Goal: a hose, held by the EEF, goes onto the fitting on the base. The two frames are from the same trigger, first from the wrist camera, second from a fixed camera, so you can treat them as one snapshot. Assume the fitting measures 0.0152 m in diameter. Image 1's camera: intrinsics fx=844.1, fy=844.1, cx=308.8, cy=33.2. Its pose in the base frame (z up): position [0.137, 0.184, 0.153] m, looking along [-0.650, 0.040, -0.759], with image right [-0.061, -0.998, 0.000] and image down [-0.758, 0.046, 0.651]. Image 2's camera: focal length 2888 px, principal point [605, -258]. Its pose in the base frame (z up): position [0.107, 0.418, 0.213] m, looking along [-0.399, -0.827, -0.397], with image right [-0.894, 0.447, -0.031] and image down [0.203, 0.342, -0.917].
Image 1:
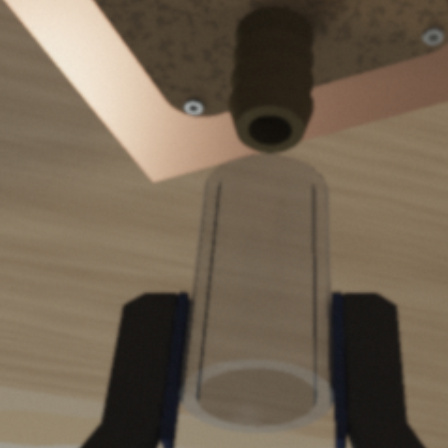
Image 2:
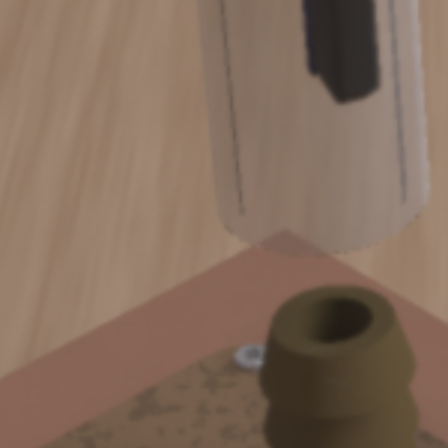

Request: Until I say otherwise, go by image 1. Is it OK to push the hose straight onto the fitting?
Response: Yes. It's lined up and straight, so push it straight on.

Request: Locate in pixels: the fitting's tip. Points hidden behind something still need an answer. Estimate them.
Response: [270, 130]

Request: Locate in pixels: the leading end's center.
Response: [266, 193]

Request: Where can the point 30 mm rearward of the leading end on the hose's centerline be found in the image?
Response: [257, 374]

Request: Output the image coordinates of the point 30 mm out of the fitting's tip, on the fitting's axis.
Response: [262, 284]

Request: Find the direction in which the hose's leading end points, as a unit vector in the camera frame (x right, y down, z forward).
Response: [0.00, -0.65, 0.76]

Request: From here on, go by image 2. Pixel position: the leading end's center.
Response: [323, 198]

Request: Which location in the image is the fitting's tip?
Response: [333, 319]

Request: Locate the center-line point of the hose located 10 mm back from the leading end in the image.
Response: [315, 105]

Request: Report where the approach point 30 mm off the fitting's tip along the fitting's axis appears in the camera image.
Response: [310, 44]

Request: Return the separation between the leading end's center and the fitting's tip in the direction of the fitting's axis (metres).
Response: 0.0136 m

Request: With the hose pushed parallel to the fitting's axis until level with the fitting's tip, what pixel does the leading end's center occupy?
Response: [333, 320]

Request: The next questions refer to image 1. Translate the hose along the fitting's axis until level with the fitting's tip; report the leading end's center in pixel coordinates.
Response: [269, 130]
